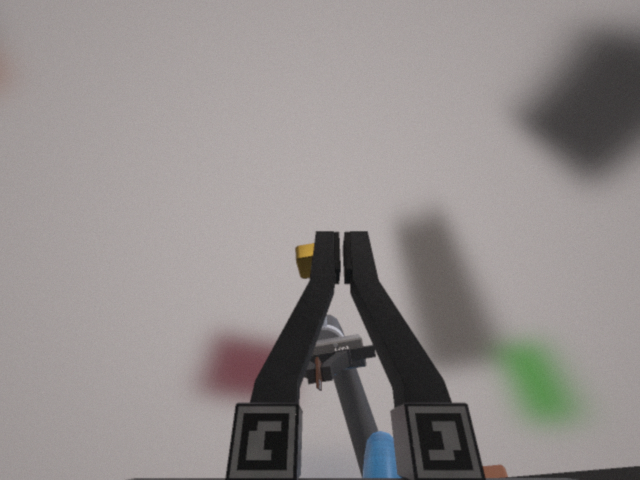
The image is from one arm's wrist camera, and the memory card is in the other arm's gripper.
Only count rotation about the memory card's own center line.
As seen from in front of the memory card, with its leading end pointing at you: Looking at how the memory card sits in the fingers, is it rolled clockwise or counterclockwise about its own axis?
clockwise
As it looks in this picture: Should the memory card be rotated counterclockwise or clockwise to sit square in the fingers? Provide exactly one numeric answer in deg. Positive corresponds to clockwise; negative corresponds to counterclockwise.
-6
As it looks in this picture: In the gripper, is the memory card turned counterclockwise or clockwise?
clockwise
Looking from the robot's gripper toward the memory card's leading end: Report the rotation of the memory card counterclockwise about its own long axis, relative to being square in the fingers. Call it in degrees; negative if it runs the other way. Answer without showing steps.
6
